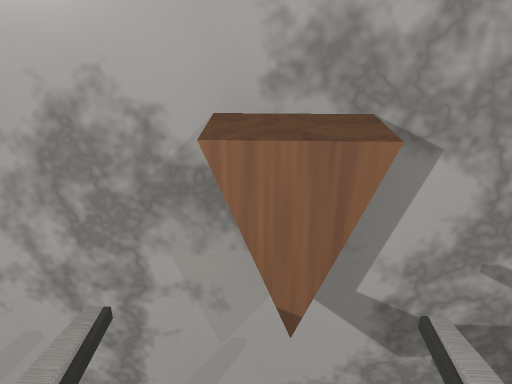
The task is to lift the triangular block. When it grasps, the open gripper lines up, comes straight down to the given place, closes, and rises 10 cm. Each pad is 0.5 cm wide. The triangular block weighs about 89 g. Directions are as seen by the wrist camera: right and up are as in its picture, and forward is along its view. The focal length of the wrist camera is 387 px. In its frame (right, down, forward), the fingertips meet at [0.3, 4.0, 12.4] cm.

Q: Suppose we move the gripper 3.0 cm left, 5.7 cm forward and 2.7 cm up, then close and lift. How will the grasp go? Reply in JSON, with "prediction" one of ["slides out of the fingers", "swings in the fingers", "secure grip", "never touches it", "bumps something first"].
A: {"prediction": "bumps something first"}

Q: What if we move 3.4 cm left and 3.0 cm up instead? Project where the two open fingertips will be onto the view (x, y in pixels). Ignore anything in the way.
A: [7, 219] and [311, 226]

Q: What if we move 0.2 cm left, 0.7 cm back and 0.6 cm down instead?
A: [99, 339] and [422, 349]

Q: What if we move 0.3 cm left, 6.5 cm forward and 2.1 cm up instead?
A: [154, 227] and [355, 232]

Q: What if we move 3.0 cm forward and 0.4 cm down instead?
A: [140, 297] and [386, 305]
